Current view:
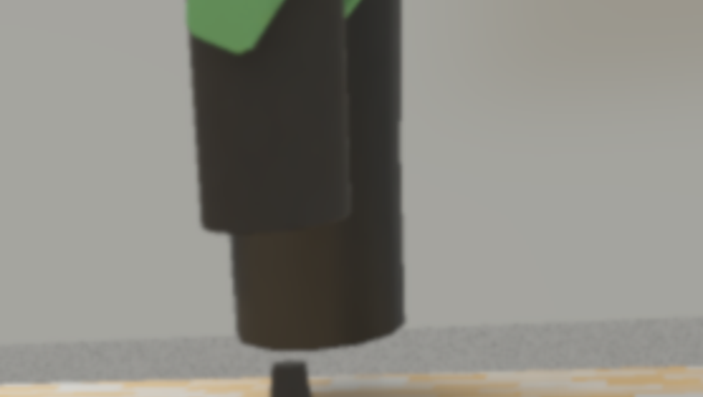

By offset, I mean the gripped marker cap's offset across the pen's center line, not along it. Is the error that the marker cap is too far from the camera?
Yes

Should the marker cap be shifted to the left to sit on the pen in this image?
No

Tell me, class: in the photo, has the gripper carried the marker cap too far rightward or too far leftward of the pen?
It has carried it too far leftward.

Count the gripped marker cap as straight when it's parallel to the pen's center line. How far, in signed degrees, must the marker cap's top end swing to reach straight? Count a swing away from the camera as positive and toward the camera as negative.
+4.9°
